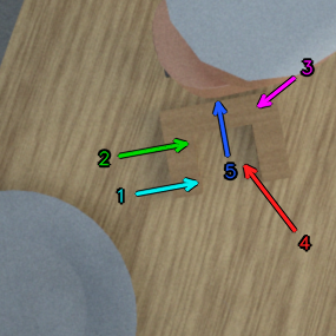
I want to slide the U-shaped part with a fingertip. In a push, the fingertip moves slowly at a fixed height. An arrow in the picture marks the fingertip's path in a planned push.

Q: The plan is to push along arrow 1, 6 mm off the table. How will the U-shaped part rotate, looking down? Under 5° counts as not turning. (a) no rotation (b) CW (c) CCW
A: c

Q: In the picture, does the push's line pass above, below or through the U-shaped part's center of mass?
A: Below it

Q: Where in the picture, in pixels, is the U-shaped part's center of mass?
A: [223, 136]

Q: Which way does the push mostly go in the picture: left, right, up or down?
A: right

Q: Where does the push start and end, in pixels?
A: From [137, 193] to [195, 183]
